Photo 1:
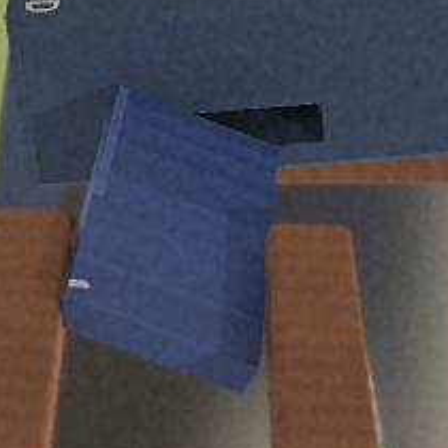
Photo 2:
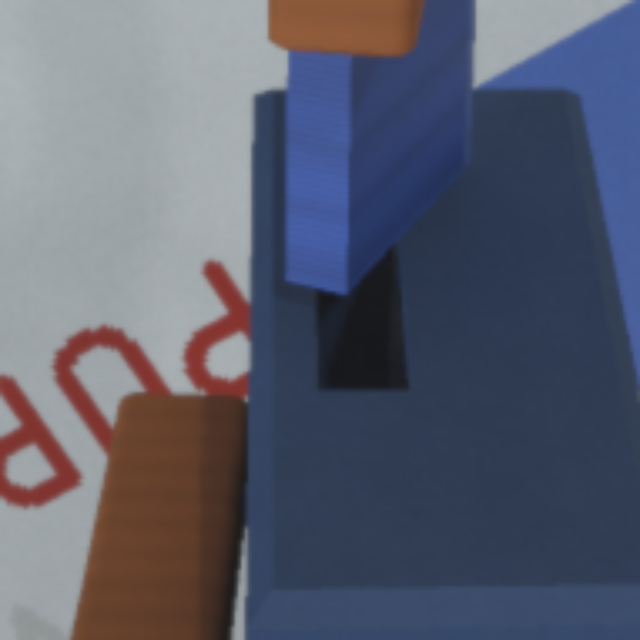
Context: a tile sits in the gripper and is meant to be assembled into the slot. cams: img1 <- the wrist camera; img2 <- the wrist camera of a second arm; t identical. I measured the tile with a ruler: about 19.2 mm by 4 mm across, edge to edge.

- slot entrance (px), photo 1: (233, 130)
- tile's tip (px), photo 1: (193, 129)
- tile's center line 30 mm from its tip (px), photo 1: (163, 300)
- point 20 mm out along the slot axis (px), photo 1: (241, 236)
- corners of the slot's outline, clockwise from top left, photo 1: (141, 118), (321, 104), (323, 142), (146, 156)
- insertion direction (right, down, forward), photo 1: [-0.02, -0.43, 0.90]
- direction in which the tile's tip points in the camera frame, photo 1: [0.09, -0.44, 0.89]
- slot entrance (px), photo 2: (358, 283)
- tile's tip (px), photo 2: (382, 220)
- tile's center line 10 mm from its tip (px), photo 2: (385, 74)
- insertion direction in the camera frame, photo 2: [-0.03, 0.88, 0.47]
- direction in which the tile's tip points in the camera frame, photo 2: [-0.03, 0.93, 0.37]
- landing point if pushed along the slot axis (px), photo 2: (381, 240)
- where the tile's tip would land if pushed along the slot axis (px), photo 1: (192, 122)
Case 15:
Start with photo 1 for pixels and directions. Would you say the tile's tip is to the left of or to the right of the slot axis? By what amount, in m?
left, 0.005 m
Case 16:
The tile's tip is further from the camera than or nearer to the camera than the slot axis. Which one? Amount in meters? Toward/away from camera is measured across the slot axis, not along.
nearer, 0.001 m
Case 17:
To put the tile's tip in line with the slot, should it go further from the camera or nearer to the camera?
further
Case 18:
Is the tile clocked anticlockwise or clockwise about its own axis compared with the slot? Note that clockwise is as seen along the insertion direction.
clockwise
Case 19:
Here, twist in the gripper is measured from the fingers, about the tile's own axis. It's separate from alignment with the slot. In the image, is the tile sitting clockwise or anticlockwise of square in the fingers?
clockwise
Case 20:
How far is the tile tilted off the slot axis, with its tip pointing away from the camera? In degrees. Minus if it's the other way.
0
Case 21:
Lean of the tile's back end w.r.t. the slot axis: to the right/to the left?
left
